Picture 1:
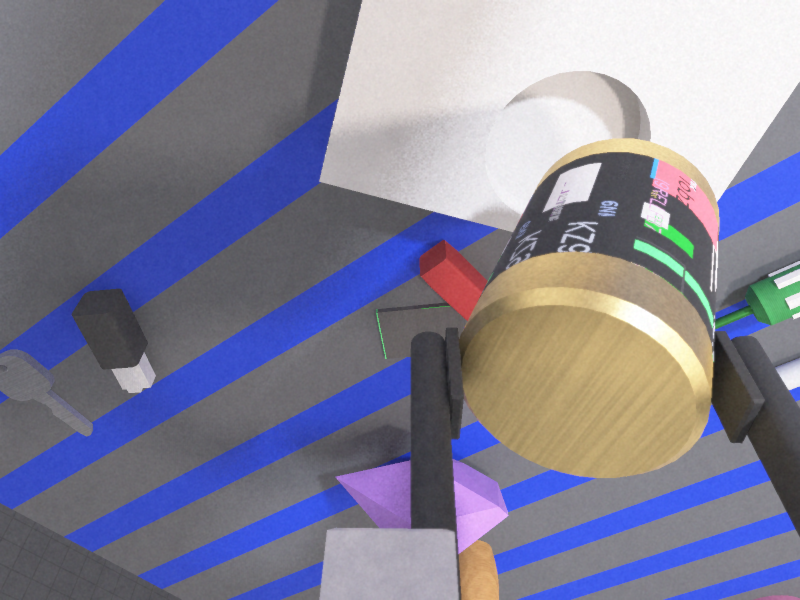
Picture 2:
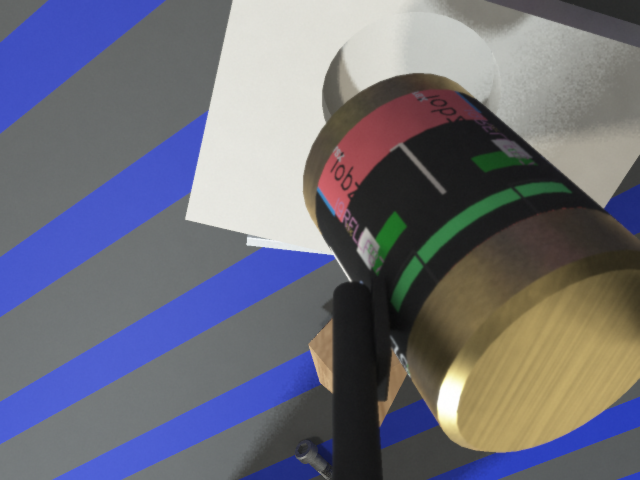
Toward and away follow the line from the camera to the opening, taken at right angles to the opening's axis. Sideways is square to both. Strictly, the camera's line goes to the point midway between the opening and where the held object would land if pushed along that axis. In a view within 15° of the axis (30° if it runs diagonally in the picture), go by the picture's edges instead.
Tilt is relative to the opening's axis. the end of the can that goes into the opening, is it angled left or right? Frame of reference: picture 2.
left

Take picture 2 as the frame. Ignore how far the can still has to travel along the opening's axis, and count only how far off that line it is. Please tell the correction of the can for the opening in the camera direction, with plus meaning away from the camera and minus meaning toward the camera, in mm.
+3.2 mm

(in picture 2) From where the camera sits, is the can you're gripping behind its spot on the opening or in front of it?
In front

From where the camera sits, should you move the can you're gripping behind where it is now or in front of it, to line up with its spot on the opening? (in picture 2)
Behind

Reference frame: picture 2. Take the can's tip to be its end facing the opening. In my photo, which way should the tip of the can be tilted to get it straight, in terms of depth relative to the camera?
Away from the camera

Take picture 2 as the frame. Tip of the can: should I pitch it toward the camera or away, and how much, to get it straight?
Away, 5.2°

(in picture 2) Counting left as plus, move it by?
-6.6 mm
